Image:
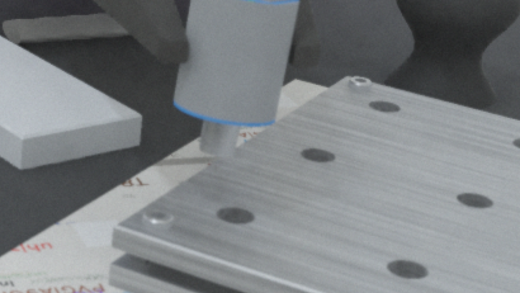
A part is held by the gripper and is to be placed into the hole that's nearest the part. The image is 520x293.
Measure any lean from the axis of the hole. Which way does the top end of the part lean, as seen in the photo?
Right
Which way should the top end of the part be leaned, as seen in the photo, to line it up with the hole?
Left
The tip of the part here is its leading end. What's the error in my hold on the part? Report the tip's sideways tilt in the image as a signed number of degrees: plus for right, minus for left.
-4°
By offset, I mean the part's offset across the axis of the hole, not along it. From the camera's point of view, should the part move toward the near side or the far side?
Toward the near side.
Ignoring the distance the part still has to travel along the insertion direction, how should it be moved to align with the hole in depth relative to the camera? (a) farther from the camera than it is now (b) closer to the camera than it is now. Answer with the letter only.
b
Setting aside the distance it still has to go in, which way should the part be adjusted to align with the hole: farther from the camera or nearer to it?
Nearer
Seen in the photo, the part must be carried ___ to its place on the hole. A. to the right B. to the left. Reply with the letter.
A
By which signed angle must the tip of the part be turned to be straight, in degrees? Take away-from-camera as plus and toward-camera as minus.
+7°
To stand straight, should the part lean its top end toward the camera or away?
toward
